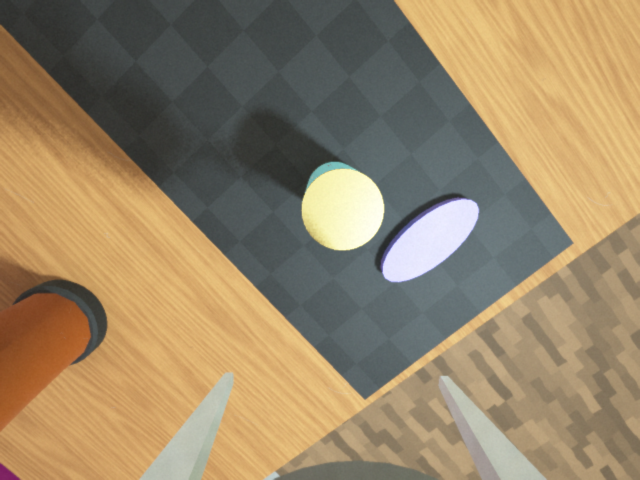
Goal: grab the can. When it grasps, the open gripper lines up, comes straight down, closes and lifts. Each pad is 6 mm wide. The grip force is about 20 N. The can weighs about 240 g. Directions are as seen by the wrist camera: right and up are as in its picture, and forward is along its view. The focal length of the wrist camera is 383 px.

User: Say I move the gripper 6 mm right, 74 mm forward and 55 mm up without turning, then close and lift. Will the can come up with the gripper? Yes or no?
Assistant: No

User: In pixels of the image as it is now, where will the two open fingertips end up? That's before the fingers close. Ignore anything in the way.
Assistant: (267, 251) and (412, 253)

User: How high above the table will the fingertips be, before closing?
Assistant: 139 mm

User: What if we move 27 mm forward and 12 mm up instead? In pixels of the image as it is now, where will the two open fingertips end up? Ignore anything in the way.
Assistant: (245, 335) and (423, 338)
